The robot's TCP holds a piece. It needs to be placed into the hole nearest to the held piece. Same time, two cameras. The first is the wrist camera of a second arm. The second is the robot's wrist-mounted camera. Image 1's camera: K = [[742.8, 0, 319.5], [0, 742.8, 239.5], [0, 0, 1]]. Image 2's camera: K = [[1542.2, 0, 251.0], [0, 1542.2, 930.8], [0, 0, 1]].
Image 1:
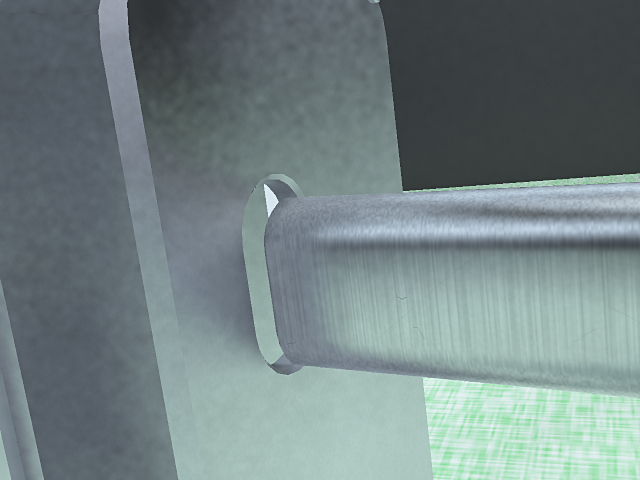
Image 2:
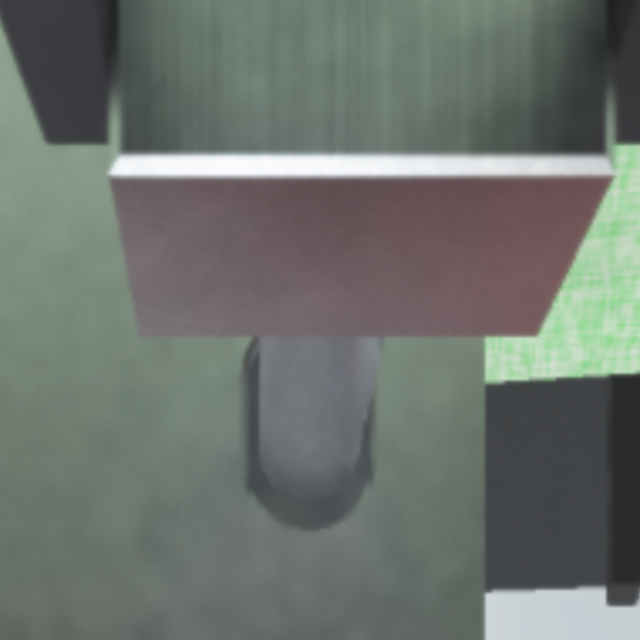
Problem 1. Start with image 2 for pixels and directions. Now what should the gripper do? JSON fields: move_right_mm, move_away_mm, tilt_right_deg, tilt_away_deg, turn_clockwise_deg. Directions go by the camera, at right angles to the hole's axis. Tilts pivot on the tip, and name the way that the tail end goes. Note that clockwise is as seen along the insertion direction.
{"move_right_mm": 0.2, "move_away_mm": -1.3, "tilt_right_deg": 0, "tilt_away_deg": 0, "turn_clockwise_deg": 0}

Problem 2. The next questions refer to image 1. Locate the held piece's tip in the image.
(291, 281)

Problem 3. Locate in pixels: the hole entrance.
(285, 274)

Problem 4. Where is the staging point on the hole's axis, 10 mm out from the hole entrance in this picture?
(332, 275)

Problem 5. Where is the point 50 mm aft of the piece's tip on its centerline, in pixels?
(576, 289)

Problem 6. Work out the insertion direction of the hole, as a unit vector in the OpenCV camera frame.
[-0.85, 0.01, 0.53]

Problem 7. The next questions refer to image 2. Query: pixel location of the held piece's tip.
(308, 409)

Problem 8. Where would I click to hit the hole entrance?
(308, 419)

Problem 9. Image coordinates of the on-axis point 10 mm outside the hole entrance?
(310, 398)

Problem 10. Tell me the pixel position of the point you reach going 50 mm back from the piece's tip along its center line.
(322, 281)

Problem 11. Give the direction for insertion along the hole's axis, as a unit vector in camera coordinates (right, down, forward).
[0.00, 0.00, 1.00]

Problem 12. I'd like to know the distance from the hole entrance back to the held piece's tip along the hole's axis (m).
0.001 m

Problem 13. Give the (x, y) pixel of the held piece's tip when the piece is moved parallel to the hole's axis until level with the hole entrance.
(308, 411)

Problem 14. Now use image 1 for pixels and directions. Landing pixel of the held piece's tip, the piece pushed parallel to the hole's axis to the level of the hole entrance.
(286, 281)
